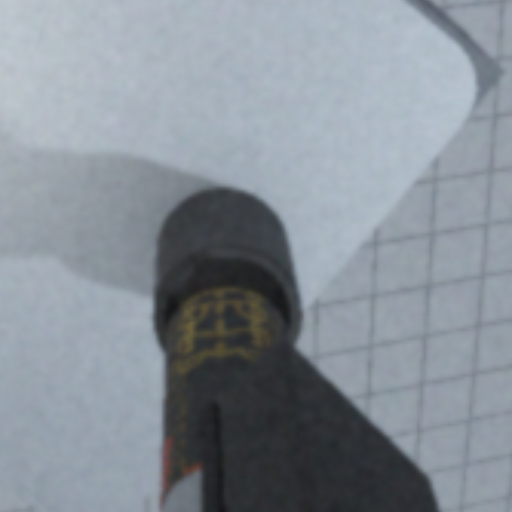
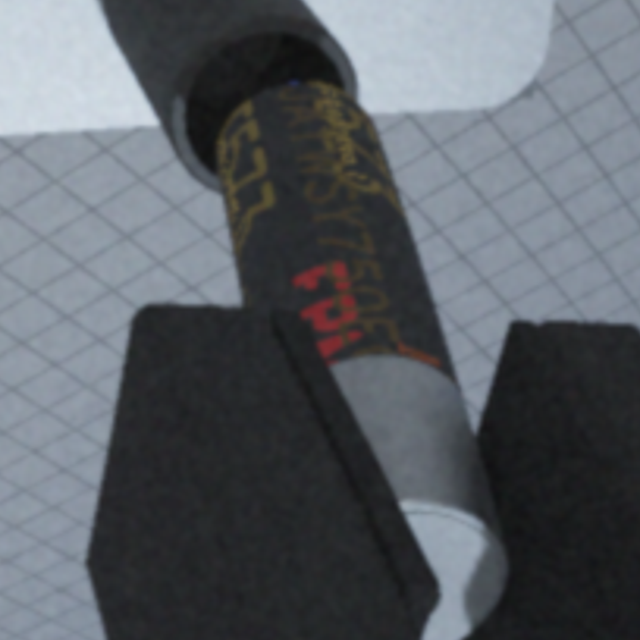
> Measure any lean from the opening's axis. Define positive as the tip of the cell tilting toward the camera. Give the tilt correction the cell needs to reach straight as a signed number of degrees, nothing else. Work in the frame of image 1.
-10
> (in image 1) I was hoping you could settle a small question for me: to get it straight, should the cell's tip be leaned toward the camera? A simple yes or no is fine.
No
